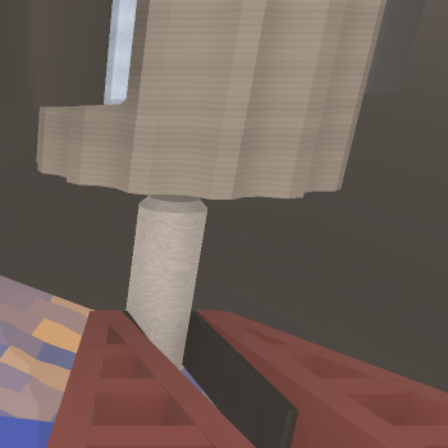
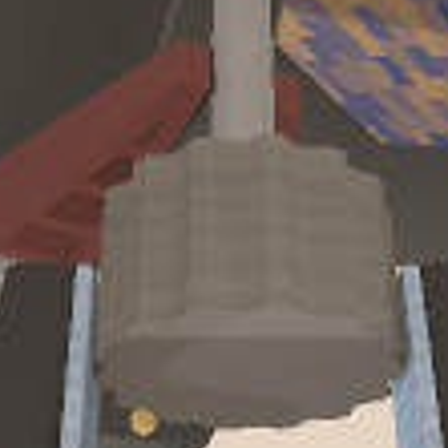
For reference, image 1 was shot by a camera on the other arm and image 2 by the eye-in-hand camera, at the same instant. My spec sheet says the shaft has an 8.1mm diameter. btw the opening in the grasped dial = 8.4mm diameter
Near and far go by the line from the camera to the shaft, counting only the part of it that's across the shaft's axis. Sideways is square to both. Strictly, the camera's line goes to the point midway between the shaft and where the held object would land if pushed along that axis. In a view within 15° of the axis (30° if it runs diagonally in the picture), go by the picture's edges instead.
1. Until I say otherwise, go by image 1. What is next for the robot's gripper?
It's lined up and straight, so slide it straight on.
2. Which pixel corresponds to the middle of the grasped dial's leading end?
(178, 169)
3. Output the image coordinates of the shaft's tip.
(174, 197)
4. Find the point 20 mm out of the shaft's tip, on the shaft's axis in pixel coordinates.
(199, 21)
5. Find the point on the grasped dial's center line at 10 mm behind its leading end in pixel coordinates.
(191, 82)
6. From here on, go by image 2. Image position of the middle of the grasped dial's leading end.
(245, 220)
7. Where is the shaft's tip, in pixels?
(245, 196)
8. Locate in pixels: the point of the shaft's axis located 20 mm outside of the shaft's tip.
(248, 343)
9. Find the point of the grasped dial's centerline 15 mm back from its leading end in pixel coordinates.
(247, 331)
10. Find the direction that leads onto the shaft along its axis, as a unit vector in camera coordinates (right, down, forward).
[0.00, -0.85, 0.52]
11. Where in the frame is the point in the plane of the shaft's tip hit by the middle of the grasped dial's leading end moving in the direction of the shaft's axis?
(244, 197)
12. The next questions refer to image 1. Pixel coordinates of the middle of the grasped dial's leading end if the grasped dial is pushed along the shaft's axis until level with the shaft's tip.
(174, 197)
